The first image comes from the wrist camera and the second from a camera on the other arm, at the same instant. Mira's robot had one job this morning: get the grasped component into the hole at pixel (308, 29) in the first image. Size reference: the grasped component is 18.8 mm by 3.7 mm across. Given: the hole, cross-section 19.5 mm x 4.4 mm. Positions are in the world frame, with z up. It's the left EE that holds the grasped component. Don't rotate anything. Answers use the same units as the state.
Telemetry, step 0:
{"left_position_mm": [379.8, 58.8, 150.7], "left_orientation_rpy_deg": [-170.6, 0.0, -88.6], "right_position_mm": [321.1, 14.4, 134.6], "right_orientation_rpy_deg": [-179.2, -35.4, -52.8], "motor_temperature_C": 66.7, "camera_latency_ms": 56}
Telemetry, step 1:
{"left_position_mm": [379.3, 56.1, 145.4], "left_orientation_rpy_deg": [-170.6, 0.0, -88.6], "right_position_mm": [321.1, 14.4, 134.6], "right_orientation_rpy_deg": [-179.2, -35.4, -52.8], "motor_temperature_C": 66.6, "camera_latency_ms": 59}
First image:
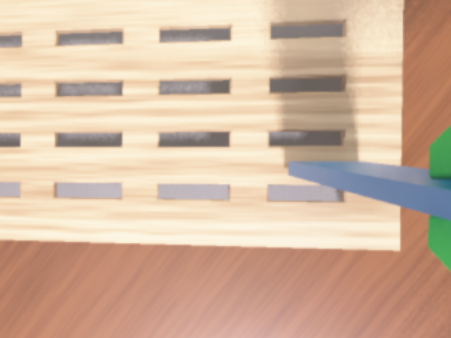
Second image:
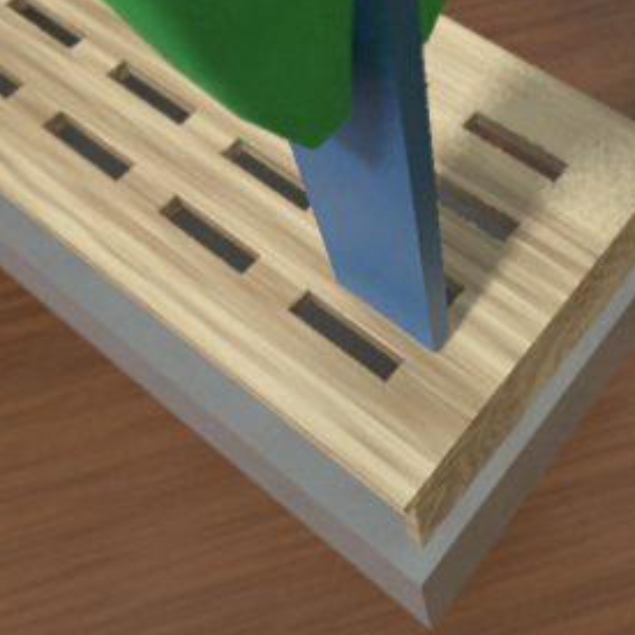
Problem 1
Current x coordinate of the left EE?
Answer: 379.3
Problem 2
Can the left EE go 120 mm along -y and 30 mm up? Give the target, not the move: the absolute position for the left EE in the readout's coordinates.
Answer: [379.3, -63.9, 175.4]
